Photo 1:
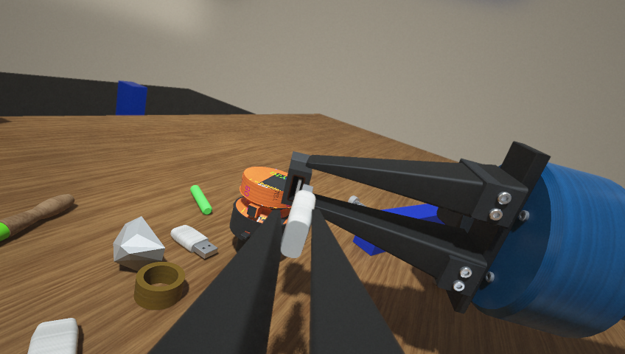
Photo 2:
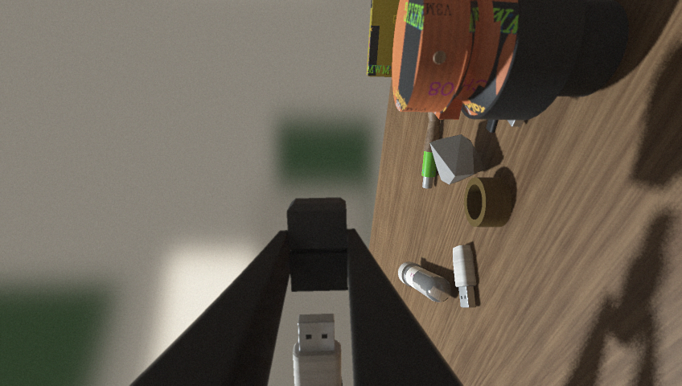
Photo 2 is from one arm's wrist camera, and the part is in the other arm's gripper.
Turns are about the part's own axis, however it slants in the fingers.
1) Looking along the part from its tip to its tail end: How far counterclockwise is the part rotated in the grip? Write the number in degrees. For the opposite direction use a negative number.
+18
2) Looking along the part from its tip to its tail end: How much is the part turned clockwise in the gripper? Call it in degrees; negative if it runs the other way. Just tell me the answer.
-18
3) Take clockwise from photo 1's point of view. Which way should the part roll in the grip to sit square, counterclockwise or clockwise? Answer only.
Counterclockwise
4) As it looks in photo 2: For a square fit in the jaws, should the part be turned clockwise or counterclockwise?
Clockwise
